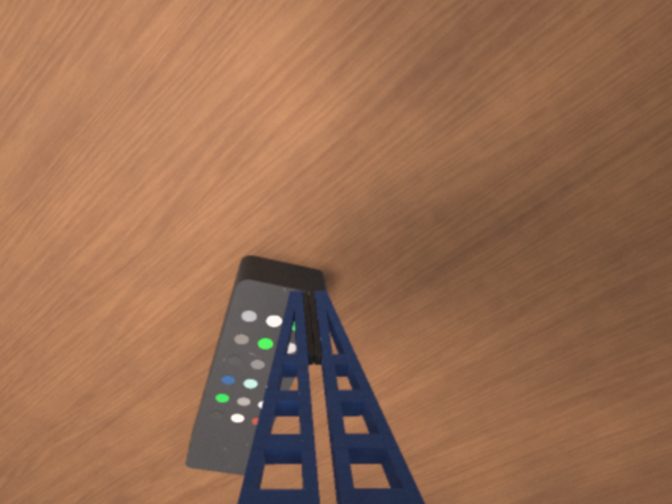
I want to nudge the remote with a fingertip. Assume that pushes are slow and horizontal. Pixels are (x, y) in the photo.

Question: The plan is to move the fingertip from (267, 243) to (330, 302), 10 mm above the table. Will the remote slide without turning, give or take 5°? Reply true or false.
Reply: false
